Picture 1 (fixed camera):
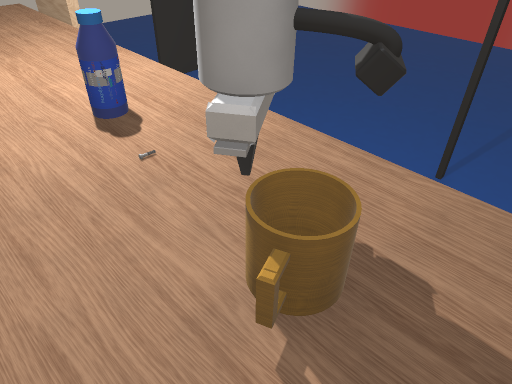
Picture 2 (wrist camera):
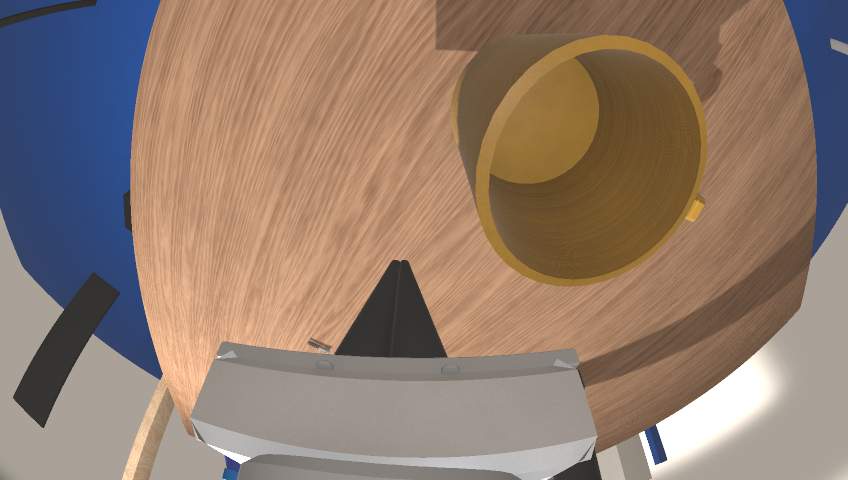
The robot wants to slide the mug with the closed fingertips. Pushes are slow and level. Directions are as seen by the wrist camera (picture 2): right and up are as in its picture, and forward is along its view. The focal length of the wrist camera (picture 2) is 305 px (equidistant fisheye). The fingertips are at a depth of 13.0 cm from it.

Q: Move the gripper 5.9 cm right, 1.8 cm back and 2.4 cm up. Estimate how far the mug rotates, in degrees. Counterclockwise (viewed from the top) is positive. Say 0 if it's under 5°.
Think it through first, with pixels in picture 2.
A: The push goes from (400, 266) to (548, 206).
In picture 2, it goes mostly right.
The center of mass is at (567, 137). Projected to the push's height, it's at (586, 152).
The push's line passes below the center of mass.
Pushing right, below the center of mass, turns it counterclockwise.
Answer: 15
